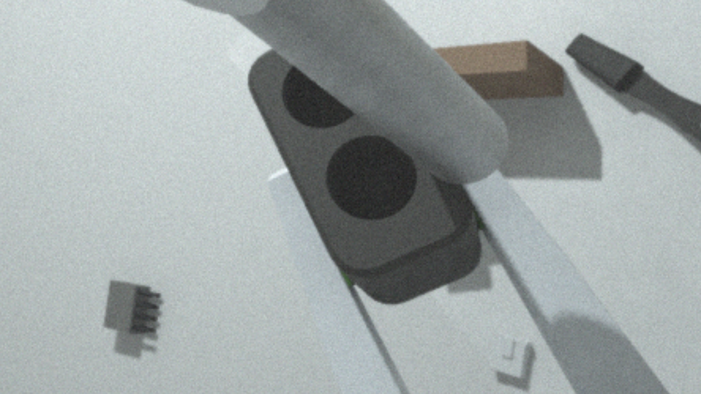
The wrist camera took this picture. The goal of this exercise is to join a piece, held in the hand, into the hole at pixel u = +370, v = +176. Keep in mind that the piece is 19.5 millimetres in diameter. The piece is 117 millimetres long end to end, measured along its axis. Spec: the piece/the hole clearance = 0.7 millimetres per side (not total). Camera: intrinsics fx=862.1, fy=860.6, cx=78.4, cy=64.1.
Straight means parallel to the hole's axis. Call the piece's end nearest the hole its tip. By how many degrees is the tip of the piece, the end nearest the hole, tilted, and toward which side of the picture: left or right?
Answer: 14.4° to the right
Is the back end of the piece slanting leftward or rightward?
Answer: It slants leftward.
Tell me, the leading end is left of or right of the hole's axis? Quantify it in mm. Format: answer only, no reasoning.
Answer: 22 mm right
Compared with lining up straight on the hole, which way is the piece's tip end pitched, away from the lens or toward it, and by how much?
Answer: Toward the lens, 8.7°
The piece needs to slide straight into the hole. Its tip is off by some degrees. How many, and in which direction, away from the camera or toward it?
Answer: 8.7 degrees, toward the camera.
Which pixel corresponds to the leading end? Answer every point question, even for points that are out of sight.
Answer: (463, 143)
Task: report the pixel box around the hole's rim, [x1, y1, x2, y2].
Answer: [325, 135, 416, 220]
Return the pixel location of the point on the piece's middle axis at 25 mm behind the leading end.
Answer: (419, 104)
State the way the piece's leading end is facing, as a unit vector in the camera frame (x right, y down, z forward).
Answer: [0.66, 0.39, 0.64]
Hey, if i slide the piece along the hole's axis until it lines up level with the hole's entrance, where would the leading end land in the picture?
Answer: (464, 147)
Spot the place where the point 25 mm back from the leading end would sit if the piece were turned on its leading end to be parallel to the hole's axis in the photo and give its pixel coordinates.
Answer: (455, 107)
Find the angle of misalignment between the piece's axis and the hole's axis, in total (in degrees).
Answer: 16.8
